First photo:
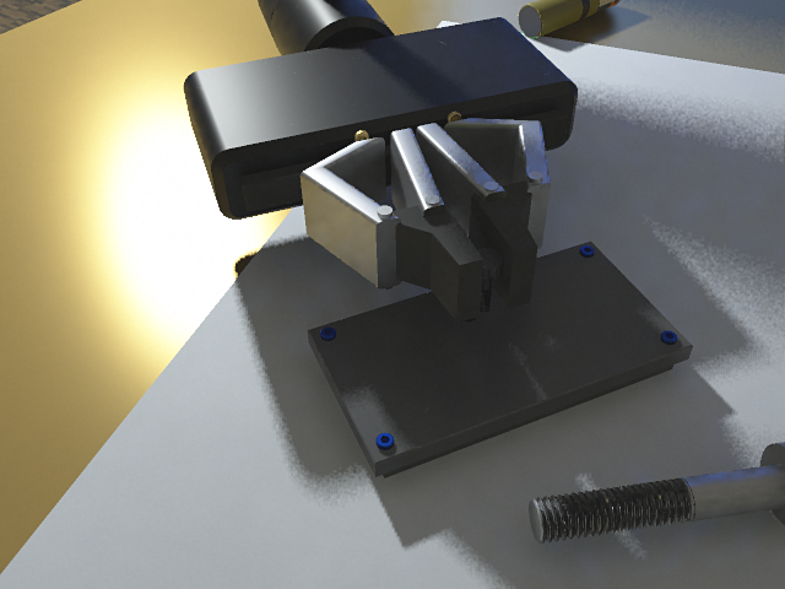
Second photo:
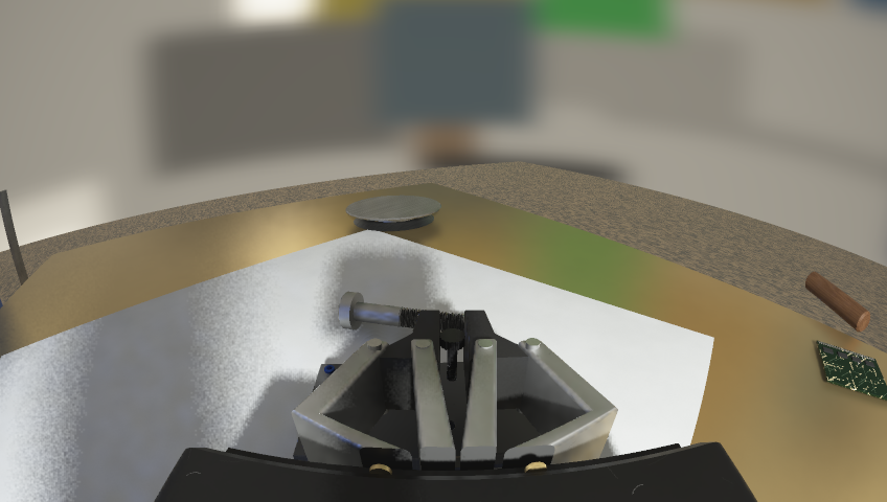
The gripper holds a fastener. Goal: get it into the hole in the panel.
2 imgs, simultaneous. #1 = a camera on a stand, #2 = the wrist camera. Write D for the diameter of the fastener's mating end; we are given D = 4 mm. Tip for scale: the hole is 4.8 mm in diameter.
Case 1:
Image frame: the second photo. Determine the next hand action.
Move the fastener 0.8 mm to the left and 12.1 mm toward the viewer. Then guide it straight in.
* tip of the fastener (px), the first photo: [483, 309]
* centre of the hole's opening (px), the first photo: [468, 315]
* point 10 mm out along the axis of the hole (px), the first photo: [470, 294]
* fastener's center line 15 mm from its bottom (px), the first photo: [486, 273]
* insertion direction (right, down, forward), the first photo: [0.02, 0.73, 0.68]
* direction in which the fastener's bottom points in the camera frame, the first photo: [0.02, 0.73, 0.68]
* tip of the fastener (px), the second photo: [451, 378]
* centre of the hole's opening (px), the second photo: [449, 425]
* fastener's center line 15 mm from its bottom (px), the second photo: [452, 348]
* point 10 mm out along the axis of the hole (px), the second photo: [449, 407]
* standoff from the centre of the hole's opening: 14.5 mm
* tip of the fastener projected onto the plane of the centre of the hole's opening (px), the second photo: [451, 404]
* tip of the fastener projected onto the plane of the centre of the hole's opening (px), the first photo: [480, 341]
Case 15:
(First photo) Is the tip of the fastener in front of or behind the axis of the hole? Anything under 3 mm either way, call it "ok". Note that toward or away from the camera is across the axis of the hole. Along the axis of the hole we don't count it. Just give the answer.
in front
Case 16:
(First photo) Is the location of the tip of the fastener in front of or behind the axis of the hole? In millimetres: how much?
in front, 11.3 mm
